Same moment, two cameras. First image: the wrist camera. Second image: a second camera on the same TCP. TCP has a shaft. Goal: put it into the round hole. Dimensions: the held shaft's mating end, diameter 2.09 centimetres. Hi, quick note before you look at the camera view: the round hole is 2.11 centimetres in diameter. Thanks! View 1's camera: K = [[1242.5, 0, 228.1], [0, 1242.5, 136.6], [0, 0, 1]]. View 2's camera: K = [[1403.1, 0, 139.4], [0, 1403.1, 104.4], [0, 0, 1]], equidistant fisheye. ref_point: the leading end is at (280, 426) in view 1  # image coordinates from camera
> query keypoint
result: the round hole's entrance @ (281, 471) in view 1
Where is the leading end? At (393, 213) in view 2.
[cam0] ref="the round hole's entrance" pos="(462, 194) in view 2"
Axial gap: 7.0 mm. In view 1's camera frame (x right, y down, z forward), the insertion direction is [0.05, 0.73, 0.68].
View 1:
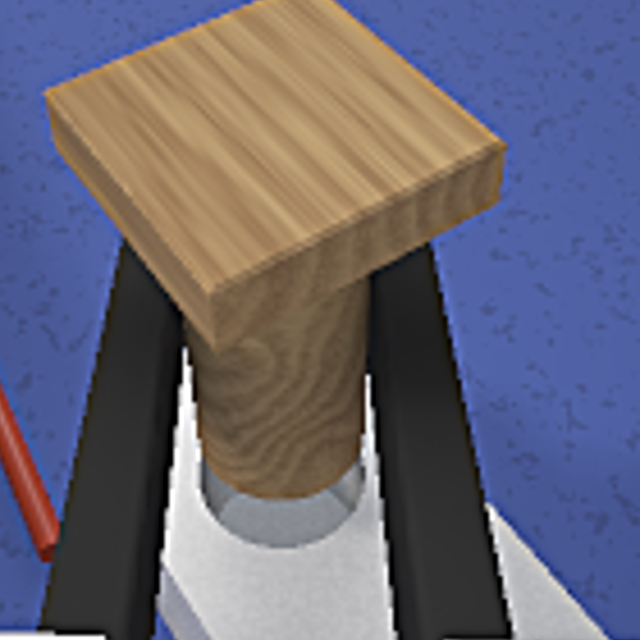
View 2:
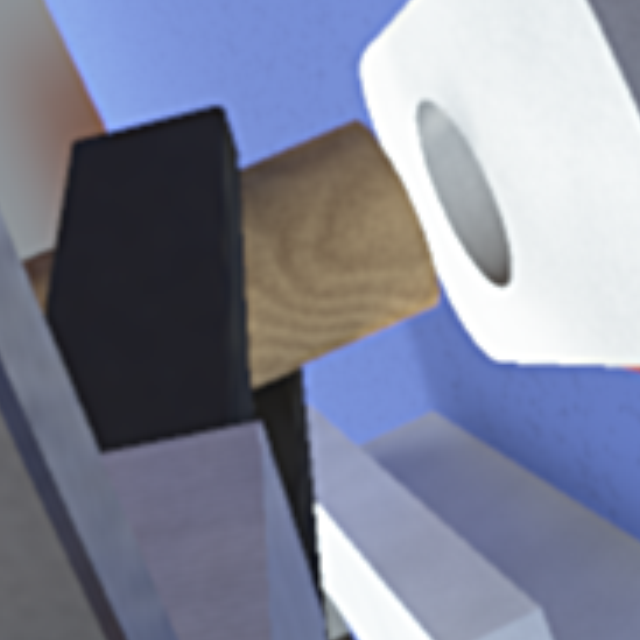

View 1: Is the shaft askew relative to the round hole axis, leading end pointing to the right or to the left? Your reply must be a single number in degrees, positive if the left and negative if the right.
0
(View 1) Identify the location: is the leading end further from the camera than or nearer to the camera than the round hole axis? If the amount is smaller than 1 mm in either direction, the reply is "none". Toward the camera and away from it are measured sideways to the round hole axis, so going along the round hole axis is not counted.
Further
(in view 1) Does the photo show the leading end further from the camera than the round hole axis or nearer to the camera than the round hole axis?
Further
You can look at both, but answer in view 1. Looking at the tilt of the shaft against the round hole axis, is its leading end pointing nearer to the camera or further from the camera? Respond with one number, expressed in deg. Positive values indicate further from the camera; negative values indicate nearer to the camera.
0
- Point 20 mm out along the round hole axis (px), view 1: (277, 377)
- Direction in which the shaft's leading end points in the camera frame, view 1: [0.05, 0.73, 0.68]
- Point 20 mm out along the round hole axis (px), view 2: (284, 274)
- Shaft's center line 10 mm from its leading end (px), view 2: (304, 252)
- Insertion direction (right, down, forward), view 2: [0.92, -0.38, 0.08]
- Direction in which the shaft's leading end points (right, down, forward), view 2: [0.92, -0.38, 0.08]
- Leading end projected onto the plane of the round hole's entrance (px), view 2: (453, 185)
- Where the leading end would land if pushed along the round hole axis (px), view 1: (281, 457)
